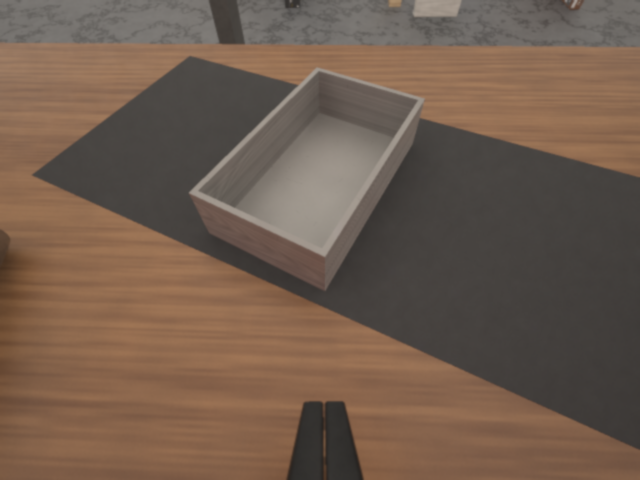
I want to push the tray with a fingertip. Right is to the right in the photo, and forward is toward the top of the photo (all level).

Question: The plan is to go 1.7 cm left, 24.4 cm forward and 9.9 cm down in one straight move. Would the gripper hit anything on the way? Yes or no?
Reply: Yes
